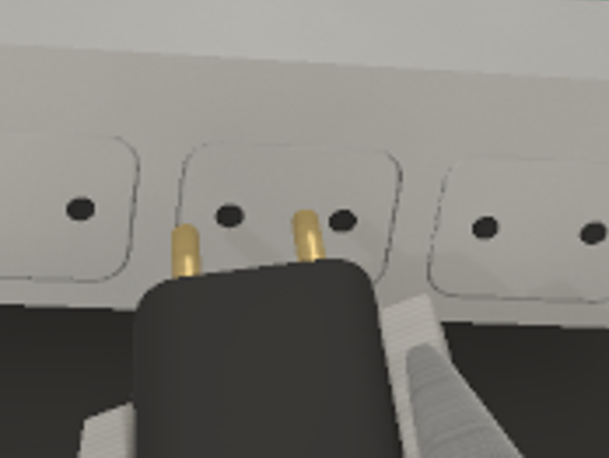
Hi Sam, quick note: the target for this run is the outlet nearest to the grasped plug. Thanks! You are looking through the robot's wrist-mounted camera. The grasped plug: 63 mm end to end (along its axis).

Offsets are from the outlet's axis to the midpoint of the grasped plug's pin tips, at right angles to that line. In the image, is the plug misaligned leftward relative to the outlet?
Yes
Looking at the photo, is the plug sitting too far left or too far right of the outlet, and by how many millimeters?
Too far left, 6.8 mm
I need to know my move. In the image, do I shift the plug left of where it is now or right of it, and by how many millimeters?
Right of it, 6.8 mm
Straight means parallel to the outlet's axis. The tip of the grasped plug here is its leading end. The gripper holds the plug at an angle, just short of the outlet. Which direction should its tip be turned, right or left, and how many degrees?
Right, 2 degrees
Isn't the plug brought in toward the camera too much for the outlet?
Yes
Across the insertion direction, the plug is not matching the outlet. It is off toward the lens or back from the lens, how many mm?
Toward the lens, 8.2 mm.
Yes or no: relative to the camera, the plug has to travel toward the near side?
No
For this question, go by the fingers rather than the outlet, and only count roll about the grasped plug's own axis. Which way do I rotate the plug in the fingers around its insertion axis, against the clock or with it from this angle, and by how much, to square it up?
Against the clock, 16°
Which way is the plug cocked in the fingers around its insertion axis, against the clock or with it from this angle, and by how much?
With the clock, 16°
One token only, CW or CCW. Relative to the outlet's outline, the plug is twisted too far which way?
CCW
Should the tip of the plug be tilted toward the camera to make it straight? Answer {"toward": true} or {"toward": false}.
{"toward": true}
